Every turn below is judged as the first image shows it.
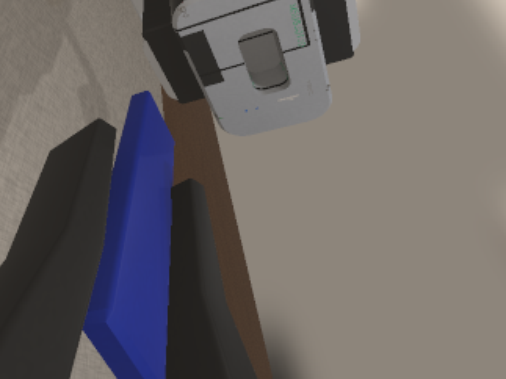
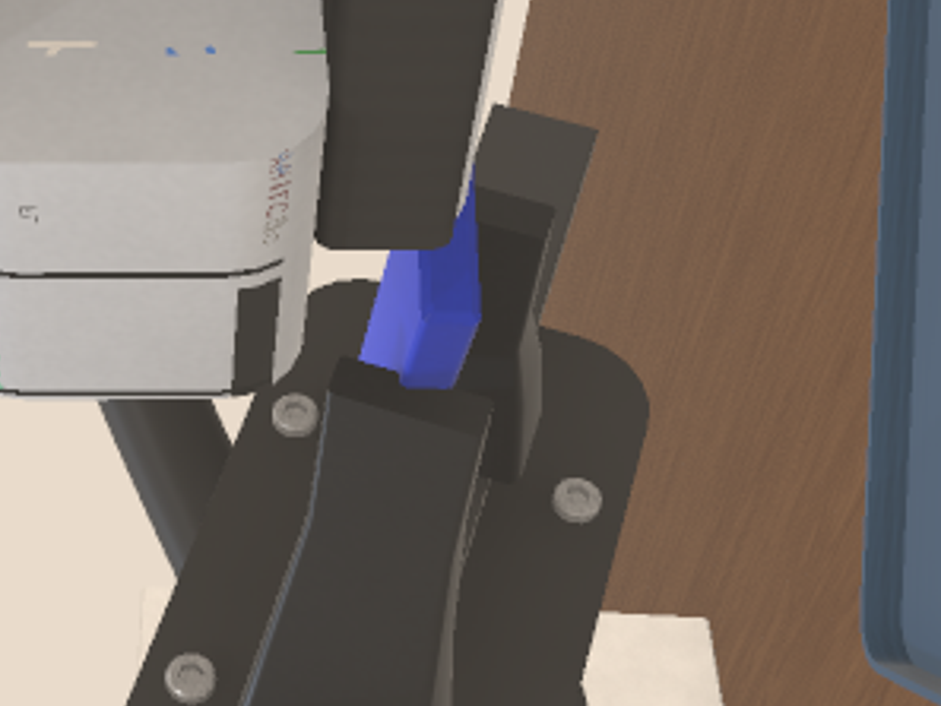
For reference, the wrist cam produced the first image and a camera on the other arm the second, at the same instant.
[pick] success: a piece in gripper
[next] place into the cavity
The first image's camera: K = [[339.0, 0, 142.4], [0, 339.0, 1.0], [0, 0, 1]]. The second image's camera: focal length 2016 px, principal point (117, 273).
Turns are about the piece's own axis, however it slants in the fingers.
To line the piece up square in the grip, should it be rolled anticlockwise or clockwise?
anticlockwise
